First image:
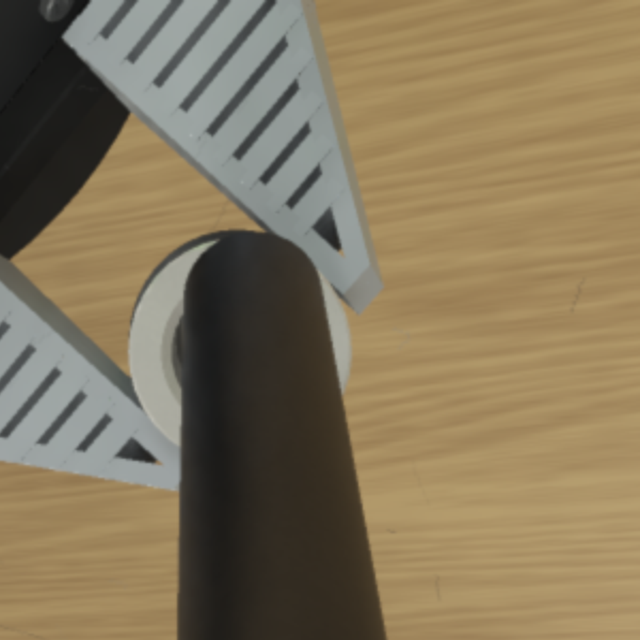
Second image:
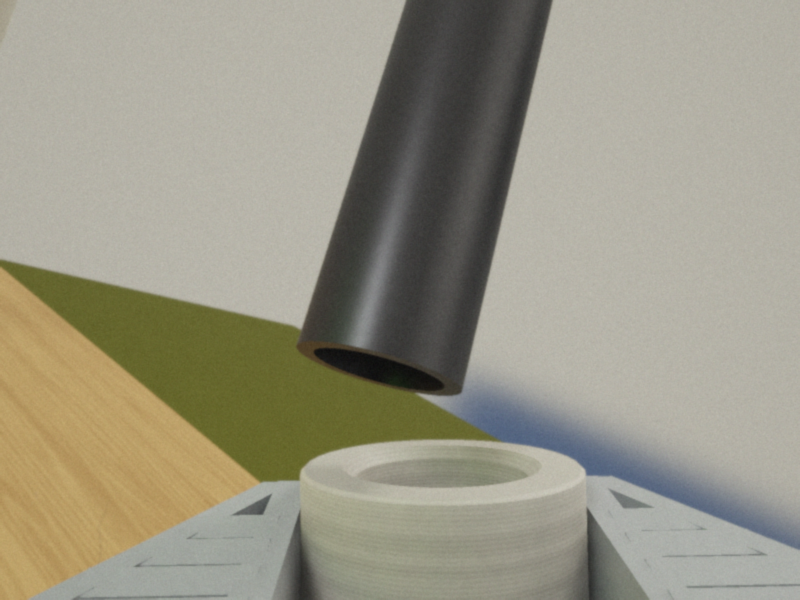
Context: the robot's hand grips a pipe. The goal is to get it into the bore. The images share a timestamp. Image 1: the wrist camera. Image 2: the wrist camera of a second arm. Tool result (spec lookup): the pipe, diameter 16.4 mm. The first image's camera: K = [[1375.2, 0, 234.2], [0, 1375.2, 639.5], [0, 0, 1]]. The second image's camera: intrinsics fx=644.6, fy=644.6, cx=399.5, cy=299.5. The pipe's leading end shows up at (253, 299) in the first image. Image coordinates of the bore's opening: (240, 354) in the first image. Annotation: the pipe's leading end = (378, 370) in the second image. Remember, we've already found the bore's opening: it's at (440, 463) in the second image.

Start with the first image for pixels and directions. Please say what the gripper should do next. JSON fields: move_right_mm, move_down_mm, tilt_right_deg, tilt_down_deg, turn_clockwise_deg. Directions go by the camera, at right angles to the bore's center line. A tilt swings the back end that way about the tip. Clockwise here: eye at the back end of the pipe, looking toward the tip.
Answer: {"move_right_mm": -1.3, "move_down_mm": 6.9, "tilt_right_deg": -1, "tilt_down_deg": -21, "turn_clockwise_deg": 0}
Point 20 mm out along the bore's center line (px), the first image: (243, 366)
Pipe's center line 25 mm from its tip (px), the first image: (261, 397)
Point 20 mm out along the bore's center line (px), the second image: (437, 265)
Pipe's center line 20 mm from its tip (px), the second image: (428, 188)
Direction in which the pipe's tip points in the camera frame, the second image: [-0.25, 0.92, -0.29]
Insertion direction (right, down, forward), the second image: [0.01, 1.00, -0.04]
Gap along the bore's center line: 9.7 mm
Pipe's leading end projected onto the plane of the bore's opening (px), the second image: (380, 472)
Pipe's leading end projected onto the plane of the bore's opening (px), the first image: (251, 297)
